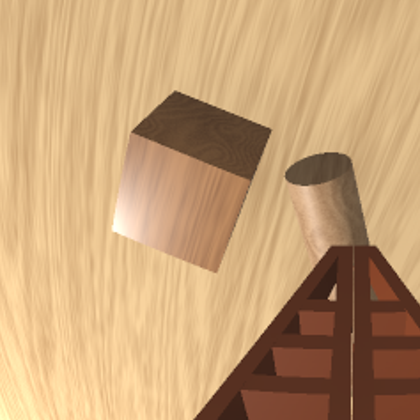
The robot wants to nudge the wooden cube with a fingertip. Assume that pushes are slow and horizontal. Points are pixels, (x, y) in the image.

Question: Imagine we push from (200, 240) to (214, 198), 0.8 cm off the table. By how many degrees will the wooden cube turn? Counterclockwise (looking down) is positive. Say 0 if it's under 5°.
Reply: 24
